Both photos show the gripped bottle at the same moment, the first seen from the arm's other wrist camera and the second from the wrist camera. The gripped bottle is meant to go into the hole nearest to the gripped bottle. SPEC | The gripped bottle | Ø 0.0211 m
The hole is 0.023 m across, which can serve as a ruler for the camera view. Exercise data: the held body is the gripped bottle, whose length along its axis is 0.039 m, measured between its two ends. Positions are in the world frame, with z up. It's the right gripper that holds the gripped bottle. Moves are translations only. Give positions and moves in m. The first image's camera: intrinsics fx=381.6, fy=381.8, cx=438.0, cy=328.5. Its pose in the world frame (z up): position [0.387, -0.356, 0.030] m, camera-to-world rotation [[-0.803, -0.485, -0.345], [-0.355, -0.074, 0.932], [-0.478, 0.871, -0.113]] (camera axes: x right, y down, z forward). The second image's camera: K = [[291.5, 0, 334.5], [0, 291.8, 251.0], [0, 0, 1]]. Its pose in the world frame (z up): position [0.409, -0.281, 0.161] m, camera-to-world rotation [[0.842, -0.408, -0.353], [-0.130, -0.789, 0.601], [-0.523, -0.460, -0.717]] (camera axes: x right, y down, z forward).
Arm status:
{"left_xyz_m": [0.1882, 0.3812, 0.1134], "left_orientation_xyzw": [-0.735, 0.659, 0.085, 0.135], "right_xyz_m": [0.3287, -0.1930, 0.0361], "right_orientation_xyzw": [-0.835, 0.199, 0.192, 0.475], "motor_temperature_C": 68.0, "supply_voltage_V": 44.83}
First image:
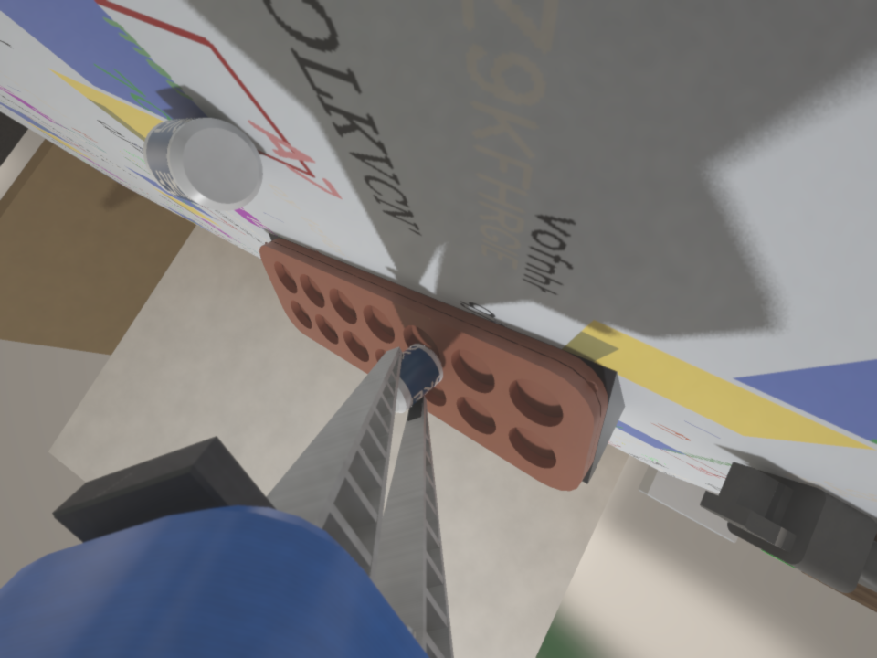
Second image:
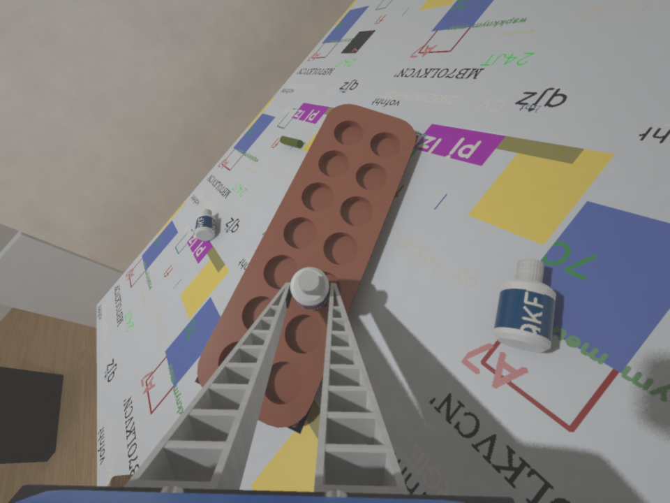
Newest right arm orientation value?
[-0.835, 0.199, 0.192, 0.475]

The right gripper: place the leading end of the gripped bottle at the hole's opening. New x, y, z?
[0.3346, -0.1903, 0.0316]
